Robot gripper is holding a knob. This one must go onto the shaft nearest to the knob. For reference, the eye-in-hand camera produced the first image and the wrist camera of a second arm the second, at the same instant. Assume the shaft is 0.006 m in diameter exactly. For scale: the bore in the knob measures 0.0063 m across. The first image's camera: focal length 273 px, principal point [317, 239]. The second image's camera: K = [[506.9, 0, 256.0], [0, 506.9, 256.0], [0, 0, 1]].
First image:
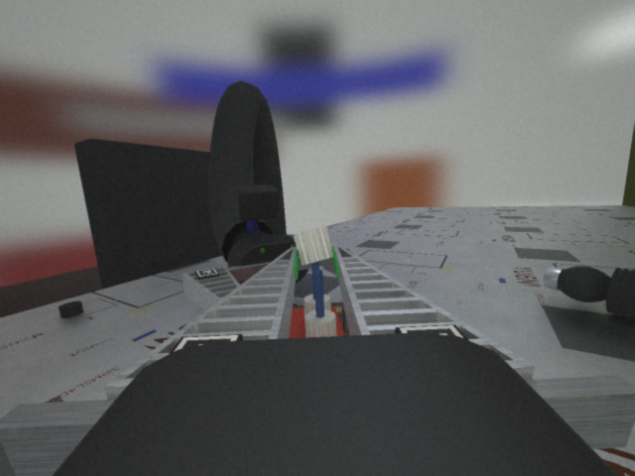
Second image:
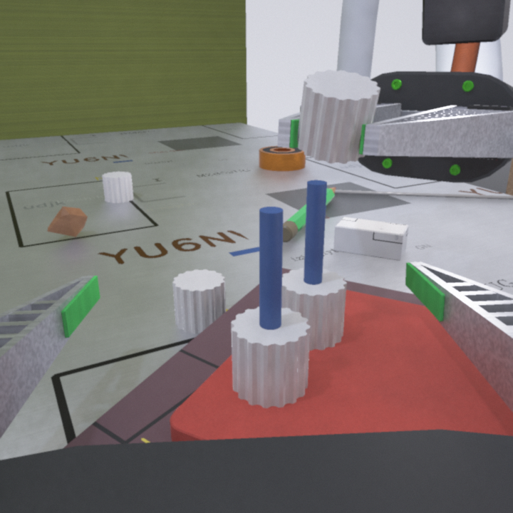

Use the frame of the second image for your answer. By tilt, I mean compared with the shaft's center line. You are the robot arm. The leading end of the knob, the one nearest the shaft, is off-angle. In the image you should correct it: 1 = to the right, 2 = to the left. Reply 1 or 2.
1

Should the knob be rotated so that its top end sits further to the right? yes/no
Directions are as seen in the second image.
no

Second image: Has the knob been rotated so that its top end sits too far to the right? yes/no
yes

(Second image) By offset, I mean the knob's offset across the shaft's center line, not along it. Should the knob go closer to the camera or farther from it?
Closer

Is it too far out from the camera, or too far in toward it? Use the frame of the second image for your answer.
Too far out from the camera, 10 mm.

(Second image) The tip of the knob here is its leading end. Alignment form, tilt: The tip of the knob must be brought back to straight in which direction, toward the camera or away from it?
The tip must be brought back 18.1° toward the camera.

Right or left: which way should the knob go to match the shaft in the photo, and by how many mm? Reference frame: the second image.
Left, 4 mm

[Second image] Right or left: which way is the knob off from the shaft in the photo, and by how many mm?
Right, 4 mm

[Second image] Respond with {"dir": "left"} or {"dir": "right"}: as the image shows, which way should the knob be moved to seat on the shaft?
{"dir": "left"}
